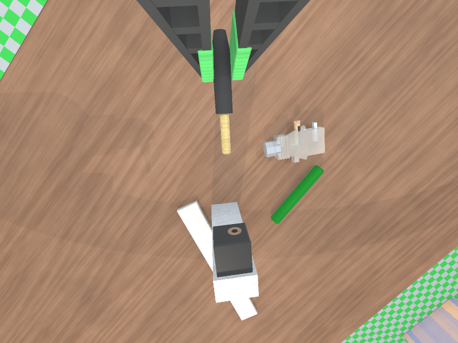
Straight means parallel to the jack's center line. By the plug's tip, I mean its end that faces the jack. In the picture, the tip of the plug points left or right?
left
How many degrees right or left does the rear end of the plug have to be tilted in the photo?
2° left.
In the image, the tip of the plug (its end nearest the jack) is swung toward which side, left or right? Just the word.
left
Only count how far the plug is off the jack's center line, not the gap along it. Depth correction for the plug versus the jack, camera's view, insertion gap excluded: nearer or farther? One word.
farther
